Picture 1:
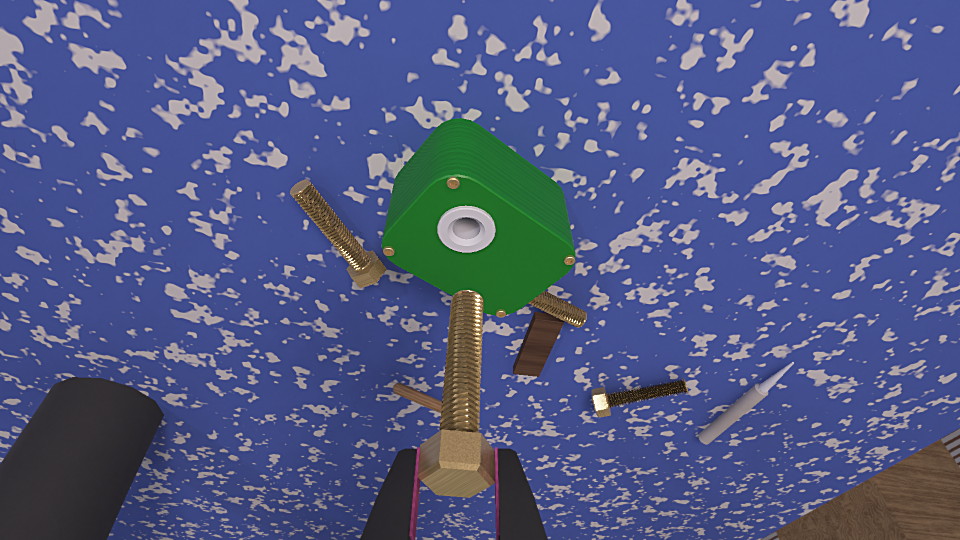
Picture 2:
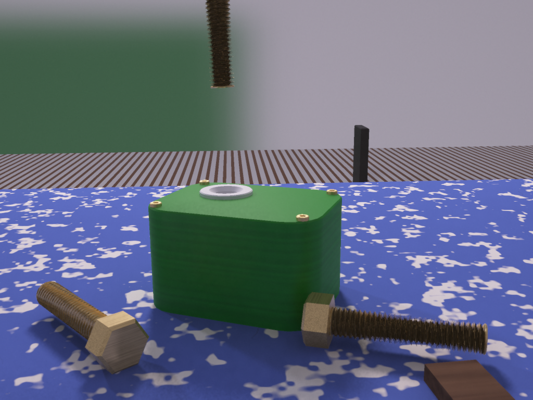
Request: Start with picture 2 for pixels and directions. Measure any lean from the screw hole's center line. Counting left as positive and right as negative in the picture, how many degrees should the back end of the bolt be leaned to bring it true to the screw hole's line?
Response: -2°

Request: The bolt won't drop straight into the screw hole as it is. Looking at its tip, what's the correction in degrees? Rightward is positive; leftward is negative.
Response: -2°

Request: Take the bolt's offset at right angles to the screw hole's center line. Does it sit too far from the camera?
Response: Yes.
